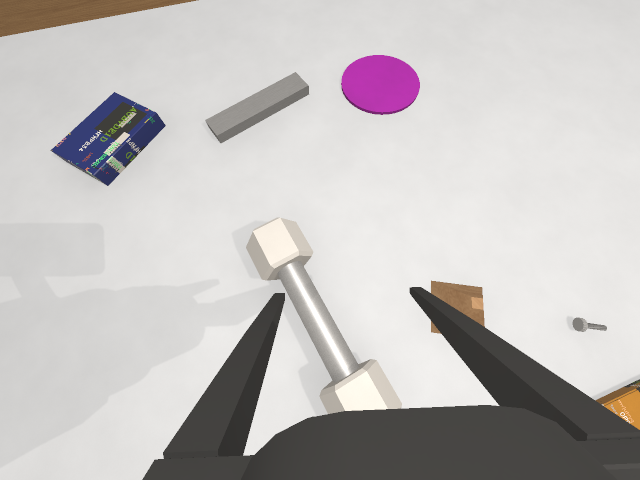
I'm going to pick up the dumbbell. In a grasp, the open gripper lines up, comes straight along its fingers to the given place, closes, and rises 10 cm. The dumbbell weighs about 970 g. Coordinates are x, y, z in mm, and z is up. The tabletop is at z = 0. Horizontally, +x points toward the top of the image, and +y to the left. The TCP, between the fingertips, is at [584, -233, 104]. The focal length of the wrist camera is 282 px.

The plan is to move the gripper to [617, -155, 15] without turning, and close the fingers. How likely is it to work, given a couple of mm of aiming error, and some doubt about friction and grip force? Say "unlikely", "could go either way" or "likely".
unlikely

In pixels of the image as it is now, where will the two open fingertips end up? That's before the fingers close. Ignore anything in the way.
[215, 276] and [294, 272]

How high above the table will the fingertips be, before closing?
15 mm

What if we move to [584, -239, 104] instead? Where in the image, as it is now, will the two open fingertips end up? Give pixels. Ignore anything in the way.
[295, 295] and [419, 290]

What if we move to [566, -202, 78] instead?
[241, 329] and [353, 324]

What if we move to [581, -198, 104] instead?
[225, 300] and [350, 294]

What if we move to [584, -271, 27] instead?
[341, 311] and [429, 307]

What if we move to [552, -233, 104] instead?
[282, 352] and [416, 346]

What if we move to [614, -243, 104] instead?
[302, 247] and [419, 242]

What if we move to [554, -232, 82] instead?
[285, 349] and [403, 344]
